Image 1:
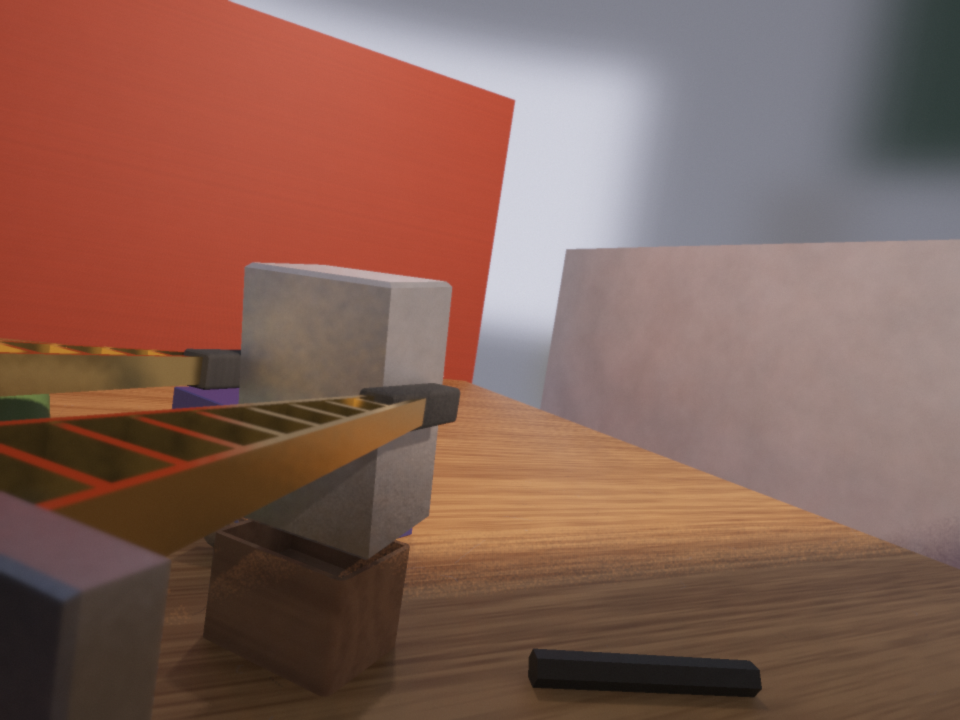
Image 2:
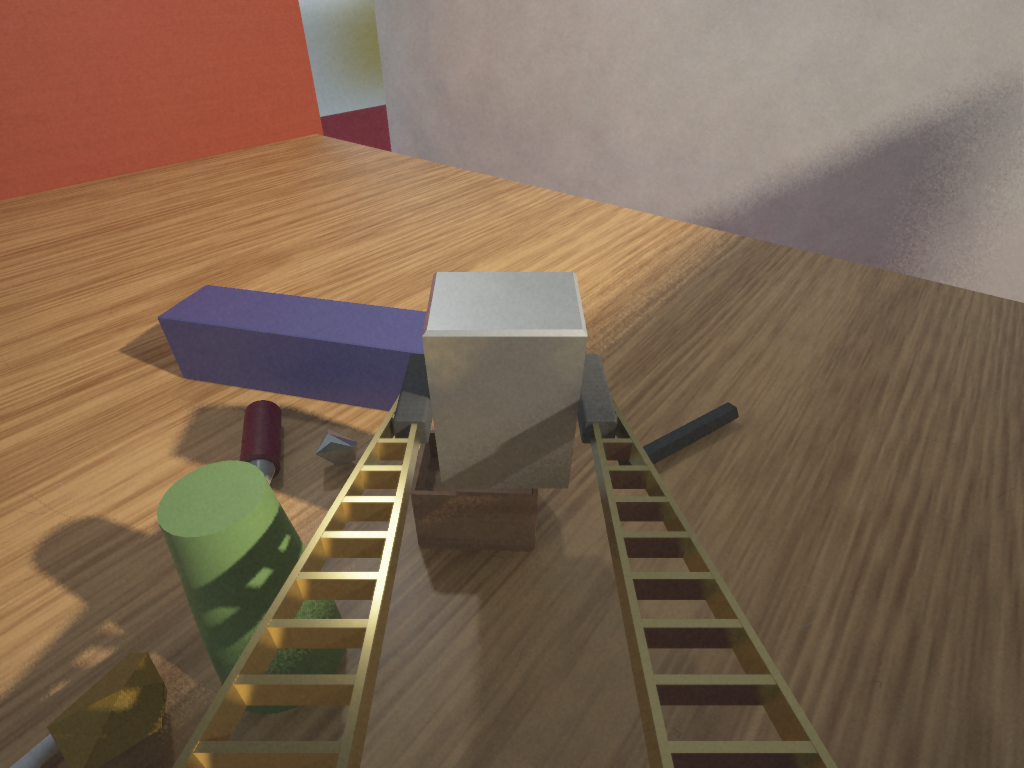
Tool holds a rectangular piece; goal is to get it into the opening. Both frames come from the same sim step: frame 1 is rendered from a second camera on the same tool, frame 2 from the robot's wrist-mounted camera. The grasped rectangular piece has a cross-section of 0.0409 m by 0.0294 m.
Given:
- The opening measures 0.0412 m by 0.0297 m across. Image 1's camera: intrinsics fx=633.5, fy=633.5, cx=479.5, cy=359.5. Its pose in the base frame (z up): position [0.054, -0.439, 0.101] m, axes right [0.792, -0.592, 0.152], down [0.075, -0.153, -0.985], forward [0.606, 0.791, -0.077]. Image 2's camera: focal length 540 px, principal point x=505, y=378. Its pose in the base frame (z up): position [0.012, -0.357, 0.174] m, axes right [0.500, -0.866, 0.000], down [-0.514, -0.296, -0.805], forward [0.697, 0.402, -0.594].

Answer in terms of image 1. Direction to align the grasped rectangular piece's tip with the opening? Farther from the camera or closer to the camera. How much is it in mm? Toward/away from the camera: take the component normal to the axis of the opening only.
12.3 mm farther
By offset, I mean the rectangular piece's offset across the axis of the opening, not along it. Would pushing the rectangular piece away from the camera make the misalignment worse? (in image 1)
No
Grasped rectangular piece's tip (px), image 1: x=334, y=518
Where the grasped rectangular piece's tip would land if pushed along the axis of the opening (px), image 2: x=505, y=477
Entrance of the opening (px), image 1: x=315, y=538
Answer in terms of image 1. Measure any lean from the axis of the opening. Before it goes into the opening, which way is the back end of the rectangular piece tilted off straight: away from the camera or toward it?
The back end is tilted 5° toward the camera.
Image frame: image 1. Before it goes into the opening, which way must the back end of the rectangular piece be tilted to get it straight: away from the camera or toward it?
The back end must be tilted 5° away from the camera.
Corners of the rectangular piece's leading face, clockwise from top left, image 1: x=240, y=516, x=308, y=485, x=422, y=520, x=366, y=560
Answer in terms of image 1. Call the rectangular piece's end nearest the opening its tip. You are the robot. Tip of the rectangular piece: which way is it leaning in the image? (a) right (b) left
a
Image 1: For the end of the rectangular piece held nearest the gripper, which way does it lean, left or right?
left
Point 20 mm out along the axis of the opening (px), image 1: x=325, y=469
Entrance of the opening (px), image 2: x=477, y=461
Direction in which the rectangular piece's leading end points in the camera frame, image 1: [-0.11, 0.98, 0.17]
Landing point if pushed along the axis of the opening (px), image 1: x=328, y=557
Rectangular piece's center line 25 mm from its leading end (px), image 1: x=341, y=427
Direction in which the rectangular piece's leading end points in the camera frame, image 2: [0.00, 0.74, 0.67]
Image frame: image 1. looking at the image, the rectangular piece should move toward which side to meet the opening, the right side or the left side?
the left side
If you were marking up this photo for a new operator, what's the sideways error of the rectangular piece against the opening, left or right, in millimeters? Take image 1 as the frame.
Right, 4.2 mm
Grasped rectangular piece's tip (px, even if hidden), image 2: x=505, y=455
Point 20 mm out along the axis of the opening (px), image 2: x=475, y=420
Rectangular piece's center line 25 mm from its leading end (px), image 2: x=505, y=404
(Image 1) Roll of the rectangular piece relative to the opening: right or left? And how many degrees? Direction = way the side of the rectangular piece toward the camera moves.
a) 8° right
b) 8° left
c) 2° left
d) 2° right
d
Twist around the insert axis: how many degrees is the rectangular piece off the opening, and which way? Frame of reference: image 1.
2°, counterclockwise
